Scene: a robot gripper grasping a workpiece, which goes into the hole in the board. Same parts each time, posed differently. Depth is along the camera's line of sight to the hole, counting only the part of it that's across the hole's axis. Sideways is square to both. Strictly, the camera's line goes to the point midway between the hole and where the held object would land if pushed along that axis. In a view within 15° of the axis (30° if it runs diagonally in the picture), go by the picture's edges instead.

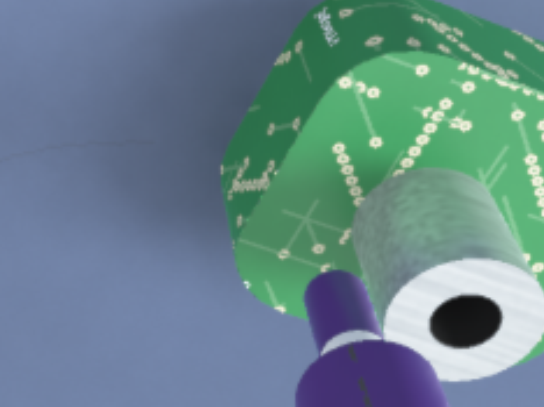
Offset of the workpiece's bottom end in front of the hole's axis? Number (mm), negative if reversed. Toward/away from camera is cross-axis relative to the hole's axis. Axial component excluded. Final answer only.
7.4
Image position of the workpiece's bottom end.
(334, 294)

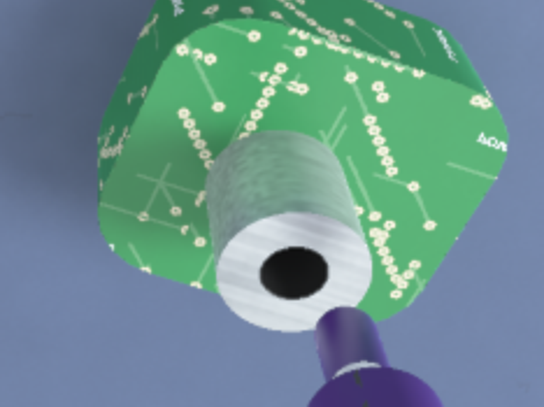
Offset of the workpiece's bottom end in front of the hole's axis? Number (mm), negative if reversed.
-1.8
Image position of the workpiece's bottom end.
(344, 331)

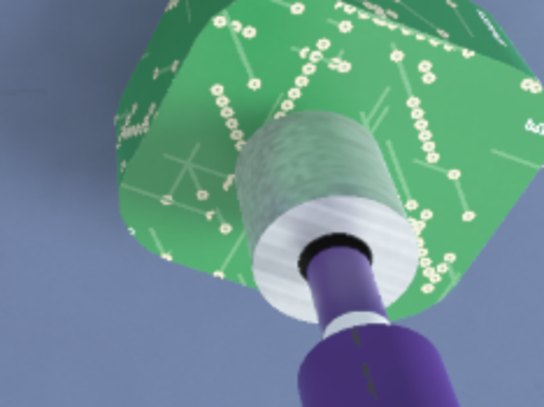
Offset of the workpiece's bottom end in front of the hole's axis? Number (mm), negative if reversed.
0.0
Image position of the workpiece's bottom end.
(338, 270)

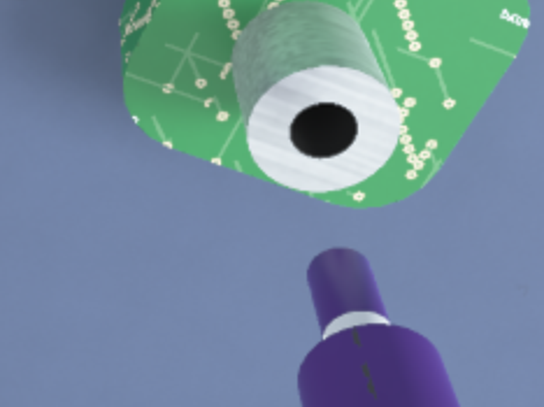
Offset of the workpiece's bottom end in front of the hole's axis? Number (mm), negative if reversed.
-5.2
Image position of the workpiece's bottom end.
(338, 270)

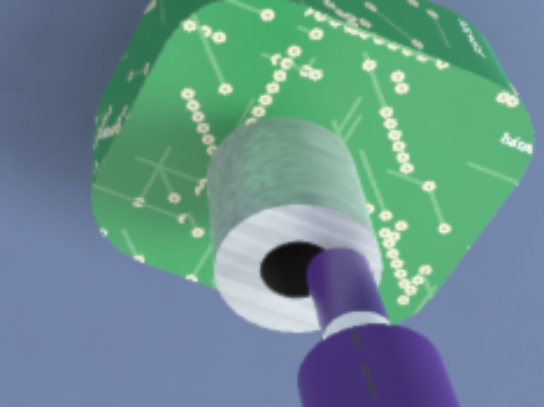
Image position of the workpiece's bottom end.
(338, 270)

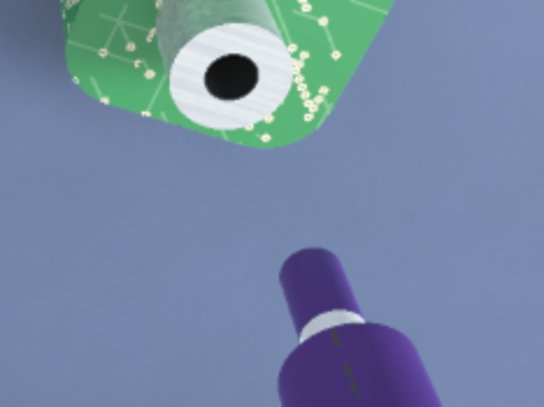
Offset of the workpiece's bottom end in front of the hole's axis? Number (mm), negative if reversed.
1.0
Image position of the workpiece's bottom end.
(309, 271)

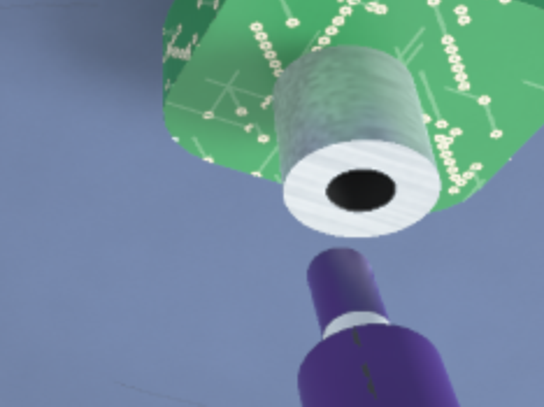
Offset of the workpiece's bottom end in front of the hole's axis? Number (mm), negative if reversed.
1.7
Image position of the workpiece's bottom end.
(338, 270)

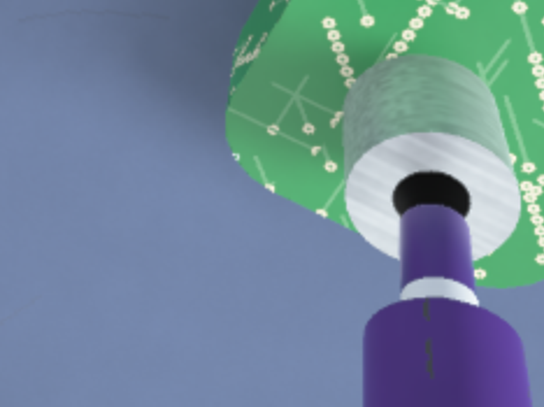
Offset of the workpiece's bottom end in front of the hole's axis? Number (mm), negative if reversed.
1.3
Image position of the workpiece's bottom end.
(433, 226)
